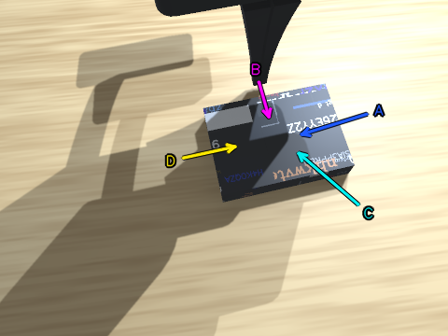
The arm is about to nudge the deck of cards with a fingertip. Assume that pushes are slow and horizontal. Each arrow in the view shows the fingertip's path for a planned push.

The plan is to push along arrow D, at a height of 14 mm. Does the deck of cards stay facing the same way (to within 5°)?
Yes
